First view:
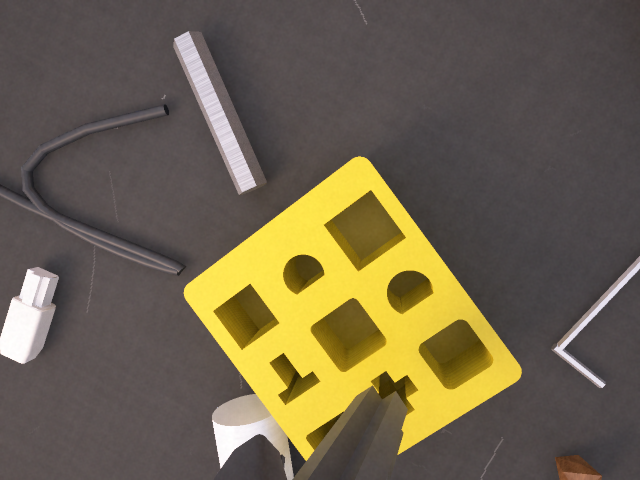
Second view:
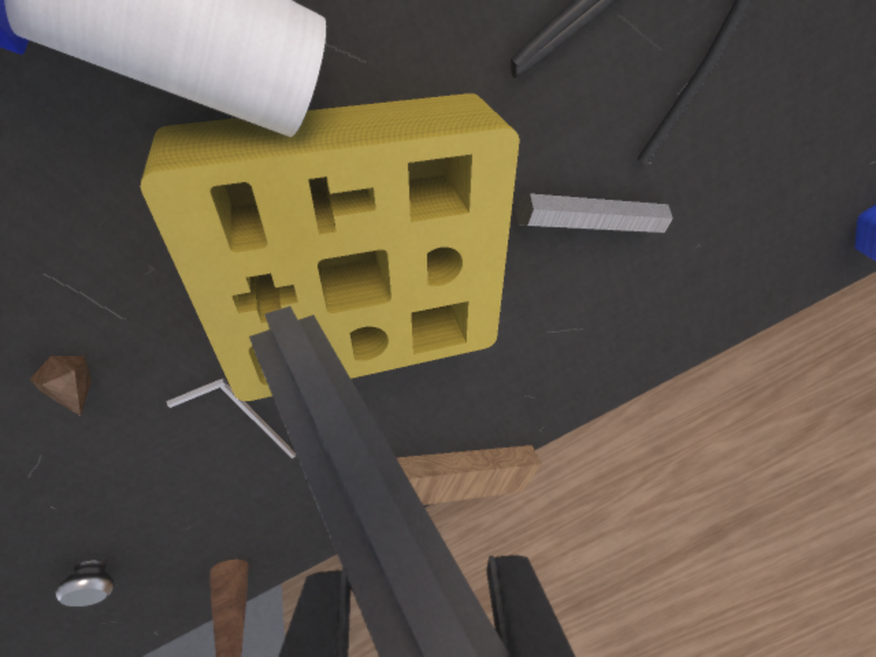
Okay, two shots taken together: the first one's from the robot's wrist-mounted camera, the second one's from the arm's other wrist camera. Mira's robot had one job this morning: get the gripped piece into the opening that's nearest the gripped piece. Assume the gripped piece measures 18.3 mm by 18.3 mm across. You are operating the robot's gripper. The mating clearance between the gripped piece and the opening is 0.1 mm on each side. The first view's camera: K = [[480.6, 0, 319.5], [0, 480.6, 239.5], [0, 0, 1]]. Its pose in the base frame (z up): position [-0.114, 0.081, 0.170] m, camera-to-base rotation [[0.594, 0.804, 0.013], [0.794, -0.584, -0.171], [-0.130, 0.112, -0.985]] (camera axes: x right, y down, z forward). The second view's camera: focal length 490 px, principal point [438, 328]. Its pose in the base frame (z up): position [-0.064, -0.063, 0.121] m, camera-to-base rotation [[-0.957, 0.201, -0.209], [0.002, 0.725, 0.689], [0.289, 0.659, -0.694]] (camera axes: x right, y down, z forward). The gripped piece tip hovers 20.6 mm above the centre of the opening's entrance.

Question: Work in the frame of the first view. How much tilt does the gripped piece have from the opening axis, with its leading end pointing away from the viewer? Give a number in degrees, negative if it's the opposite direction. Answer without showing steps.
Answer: +10
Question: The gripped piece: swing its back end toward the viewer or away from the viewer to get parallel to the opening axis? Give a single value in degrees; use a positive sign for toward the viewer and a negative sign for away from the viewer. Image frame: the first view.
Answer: -10
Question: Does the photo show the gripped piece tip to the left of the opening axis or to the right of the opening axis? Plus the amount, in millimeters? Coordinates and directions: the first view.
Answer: 4.8 mm left
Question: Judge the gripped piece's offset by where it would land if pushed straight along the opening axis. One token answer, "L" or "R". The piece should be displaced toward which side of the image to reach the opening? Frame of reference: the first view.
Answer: R
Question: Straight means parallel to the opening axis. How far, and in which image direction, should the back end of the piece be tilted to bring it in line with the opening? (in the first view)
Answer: 8° to the right
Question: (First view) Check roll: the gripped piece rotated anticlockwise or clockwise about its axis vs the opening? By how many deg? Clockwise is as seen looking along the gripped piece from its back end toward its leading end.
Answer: 0 deg
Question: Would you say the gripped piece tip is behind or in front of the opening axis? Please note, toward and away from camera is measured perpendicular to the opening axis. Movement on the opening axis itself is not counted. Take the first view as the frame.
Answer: In front
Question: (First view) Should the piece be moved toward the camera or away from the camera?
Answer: away from the camera
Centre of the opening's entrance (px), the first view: [392, 395]
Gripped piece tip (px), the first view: [379, 414]
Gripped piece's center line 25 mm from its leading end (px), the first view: [367, 438]
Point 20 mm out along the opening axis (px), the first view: [393, 420]
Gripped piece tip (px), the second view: [284, 334]
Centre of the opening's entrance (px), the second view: [265, 299]
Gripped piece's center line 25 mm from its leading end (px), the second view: [314, 394]
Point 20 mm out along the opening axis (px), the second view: [269, 342]
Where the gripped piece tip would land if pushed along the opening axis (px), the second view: [279, 290]
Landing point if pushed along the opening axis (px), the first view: [380, 388]
